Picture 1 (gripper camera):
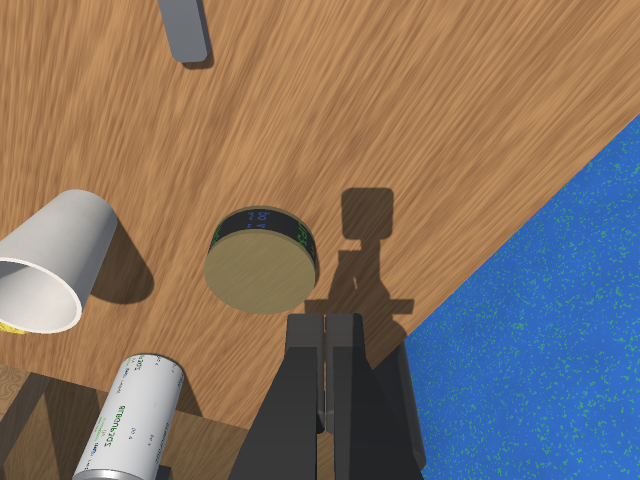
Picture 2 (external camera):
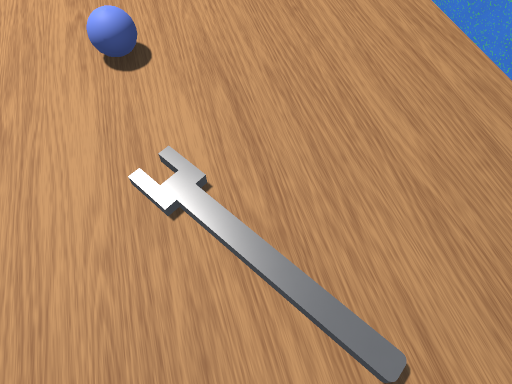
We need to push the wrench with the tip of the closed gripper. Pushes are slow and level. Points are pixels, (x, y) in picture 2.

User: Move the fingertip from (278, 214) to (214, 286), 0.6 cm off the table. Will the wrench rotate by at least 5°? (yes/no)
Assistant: yes
